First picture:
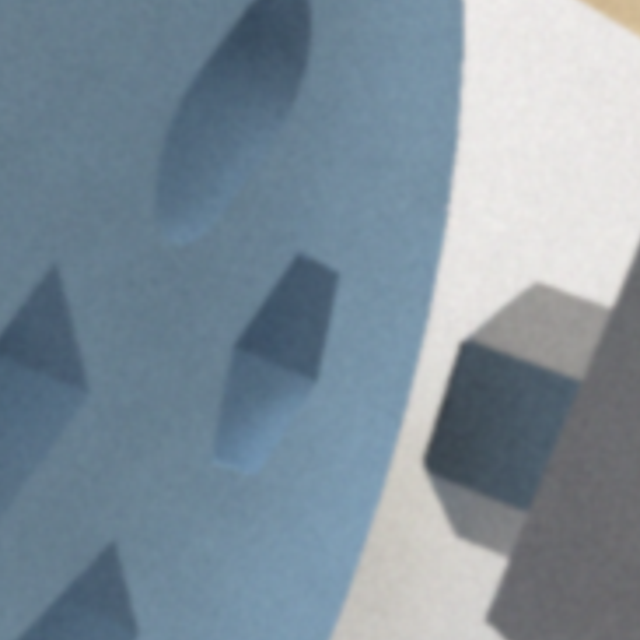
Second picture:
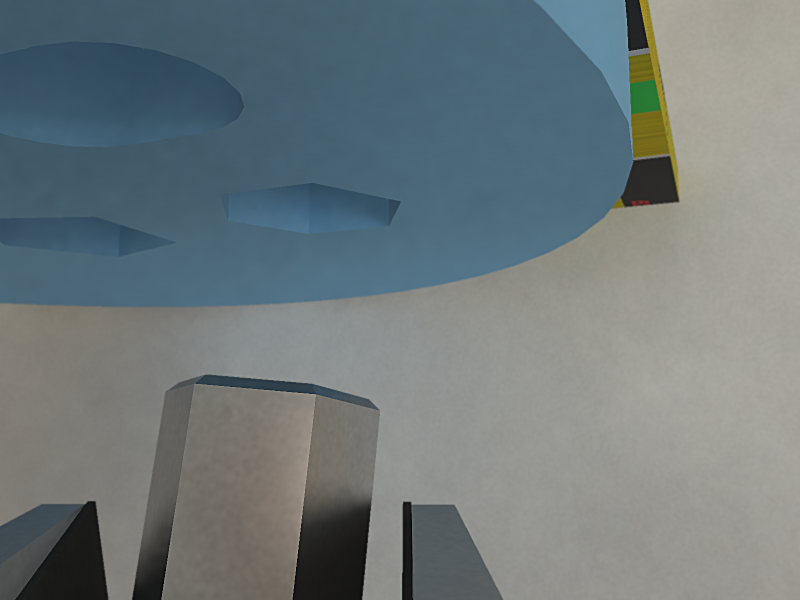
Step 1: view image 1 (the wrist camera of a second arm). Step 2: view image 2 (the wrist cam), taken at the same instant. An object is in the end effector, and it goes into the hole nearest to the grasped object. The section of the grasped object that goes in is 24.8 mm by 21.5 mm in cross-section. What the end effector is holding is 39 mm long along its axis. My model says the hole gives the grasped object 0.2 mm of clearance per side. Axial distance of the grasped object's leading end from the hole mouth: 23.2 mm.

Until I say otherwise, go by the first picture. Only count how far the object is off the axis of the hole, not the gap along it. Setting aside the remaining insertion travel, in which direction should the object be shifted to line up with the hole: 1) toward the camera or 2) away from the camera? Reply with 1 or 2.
2
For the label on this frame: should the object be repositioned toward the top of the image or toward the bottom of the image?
Bottom
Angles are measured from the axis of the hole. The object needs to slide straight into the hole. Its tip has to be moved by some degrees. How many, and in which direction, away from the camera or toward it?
7 degrees, toward the camera.
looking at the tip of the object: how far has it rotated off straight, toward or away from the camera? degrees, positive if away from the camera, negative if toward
+7°
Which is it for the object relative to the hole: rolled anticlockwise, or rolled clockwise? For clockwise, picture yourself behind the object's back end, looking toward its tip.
Clockwise
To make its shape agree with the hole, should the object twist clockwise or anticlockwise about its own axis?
Anticlockwise
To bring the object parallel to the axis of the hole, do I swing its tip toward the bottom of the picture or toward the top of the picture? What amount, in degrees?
1° up
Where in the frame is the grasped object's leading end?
(484, 404)
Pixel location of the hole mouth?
(277, 365)
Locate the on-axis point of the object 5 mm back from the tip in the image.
(531, 422)
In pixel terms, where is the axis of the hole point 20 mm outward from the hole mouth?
(457, 440)
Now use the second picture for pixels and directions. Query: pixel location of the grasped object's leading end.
(273, 390)
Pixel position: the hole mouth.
(310, 211)
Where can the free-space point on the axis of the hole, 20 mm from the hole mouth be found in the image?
(307, 367)
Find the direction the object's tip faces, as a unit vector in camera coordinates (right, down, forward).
[0.09, -0.97, 0.24]
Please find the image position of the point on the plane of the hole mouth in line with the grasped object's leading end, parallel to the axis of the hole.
(278, 195)
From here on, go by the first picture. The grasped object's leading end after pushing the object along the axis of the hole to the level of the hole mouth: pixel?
(269, 316)
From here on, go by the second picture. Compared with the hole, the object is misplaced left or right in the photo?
Left
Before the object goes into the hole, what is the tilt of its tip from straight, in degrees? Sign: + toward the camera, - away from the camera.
-5°
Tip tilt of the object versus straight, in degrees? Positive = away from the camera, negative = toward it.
+5°
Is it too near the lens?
Yes
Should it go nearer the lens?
No
